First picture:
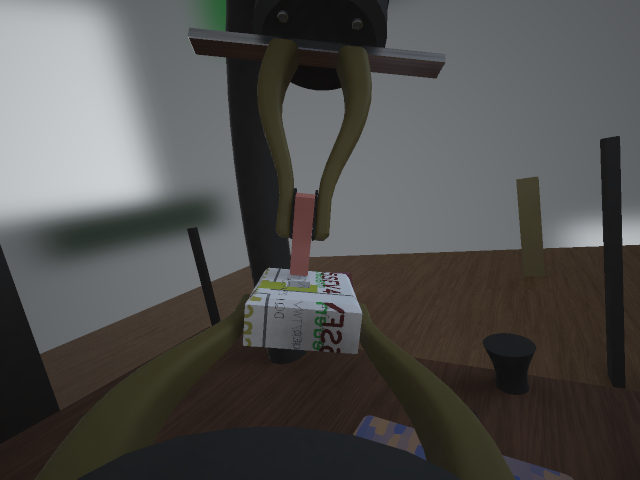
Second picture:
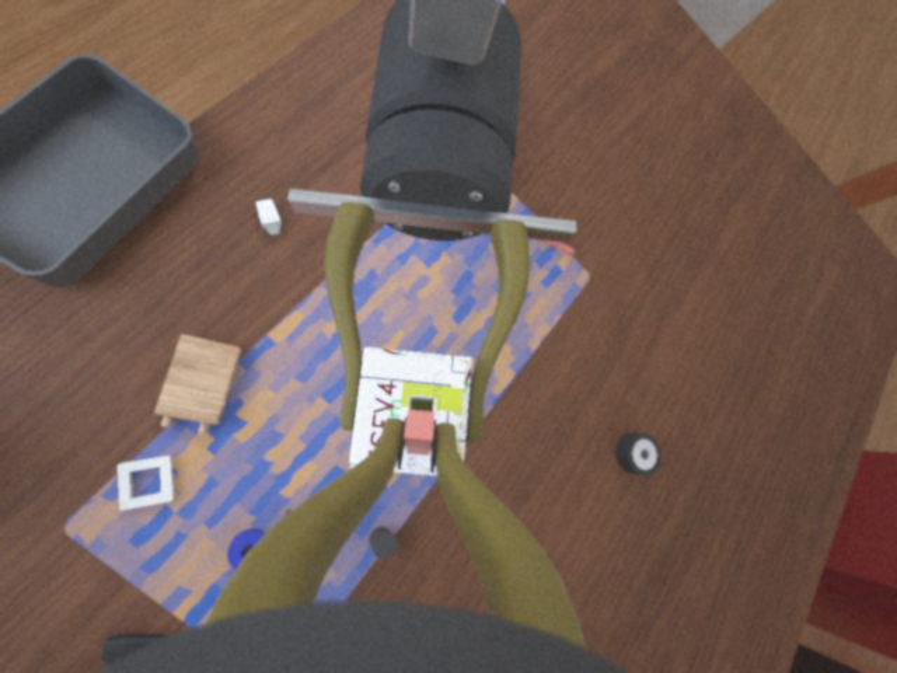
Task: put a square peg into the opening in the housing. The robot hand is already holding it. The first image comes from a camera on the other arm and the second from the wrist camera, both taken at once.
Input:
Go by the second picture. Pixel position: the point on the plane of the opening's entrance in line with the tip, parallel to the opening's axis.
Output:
(419, 443)

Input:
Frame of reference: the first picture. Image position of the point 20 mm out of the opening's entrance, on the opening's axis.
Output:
(302, 236)

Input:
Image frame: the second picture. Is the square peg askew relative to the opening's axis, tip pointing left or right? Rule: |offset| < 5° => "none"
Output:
none

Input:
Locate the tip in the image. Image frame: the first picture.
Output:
(299, 271)

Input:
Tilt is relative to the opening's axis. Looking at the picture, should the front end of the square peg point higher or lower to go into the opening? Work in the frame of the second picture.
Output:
higher

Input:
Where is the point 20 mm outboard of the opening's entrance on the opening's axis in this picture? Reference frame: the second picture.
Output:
(421, 407)

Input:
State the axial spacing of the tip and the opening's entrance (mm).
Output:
1.8 mm

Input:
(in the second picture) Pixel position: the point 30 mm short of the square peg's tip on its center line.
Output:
(419, 428)

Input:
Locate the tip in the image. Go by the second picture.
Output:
(418, 443)

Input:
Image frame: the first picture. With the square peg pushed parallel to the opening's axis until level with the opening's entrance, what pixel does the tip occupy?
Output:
(298, 275)

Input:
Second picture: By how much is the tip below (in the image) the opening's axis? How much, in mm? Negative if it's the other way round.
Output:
12.1

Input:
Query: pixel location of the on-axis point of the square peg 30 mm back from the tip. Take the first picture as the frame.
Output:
(304, 207)

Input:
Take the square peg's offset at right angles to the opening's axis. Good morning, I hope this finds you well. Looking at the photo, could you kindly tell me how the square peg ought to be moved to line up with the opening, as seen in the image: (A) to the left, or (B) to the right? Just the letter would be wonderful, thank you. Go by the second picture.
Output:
B

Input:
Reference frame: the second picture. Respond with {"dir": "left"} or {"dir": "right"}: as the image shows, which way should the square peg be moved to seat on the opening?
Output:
{"dir": "right"}

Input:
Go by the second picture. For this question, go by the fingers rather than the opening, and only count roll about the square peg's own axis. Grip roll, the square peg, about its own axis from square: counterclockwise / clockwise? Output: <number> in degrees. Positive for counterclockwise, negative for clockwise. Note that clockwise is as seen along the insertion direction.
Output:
0

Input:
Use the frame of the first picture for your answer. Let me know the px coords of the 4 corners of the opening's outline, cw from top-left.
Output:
(288, 279), (309, 281), (308, 287), (286, 286)

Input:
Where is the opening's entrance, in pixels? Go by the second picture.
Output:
(421, 409)

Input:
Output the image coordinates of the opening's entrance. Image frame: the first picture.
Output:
(298, 283)

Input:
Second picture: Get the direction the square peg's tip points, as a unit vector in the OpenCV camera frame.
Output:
[-0.07, 0.38, 0.92]
